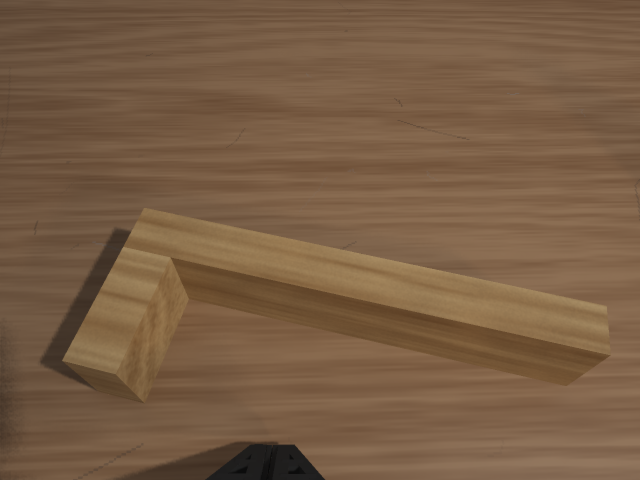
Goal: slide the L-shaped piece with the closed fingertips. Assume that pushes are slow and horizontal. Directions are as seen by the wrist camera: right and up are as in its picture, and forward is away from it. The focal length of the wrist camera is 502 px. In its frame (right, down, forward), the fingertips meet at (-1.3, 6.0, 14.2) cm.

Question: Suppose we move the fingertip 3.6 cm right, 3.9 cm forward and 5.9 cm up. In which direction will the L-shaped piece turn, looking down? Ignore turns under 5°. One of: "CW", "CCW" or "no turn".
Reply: CCW
